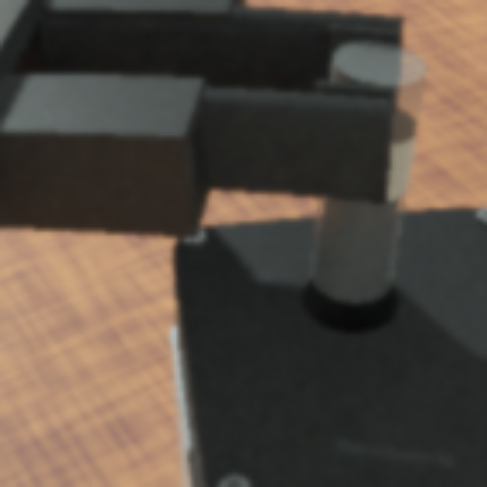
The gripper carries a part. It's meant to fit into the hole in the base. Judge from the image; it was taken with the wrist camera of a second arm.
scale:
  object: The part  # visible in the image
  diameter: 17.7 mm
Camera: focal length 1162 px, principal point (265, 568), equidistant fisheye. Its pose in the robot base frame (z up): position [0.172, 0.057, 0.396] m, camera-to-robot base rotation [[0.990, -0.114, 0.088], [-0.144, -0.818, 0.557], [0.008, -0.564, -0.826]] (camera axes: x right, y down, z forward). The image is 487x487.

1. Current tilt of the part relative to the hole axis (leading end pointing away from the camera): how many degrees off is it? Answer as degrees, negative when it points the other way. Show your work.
If it were straight, the part would be seen about 49° from end-on
It's seen about 52° from end-on
Its top leans 52 - 49 = 3° farther from the camera, so its leading end points closer to the camera
So: -3
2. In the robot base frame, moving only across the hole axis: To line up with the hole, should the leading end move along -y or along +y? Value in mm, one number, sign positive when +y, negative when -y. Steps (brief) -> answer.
Move right ≈ 0.4 mm, along [0.97, -0.25, 0.00]
Move farther from the camera ≈ -4.1 mm, along [0.25, 0.97, 0.00]
y: 0.4 × -0.25 + -4.1 × 0.97 = -4.1 mm
So: -4.1
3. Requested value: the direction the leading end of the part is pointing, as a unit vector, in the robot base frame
[-0.06, -0.04, -1.00]
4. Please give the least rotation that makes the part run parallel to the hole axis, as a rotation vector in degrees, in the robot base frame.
[2, -3, 0]
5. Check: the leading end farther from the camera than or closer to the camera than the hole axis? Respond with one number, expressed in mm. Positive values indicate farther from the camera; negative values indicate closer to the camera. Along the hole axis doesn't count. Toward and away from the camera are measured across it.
4.1
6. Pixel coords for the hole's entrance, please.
(350, 299)
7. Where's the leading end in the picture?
(350, 279)
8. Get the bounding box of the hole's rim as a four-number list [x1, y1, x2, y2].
[301, 267, 399, 333]
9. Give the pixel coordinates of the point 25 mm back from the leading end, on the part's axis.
(363, 185)
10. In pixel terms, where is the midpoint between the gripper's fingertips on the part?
(396, 106)
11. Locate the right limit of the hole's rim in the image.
(399, 304)
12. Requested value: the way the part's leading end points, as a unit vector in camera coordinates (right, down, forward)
[-0.06, 0.60, 0.80]
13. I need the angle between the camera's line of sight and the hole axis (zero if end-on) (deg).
48
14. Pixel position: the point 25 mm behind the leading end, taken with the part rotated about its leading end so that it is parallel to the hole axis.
(357, 188)
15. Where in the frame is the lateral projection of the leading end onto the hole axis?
(351, 292)
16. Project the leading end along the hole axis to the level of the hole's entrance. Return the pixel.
(349, 287)
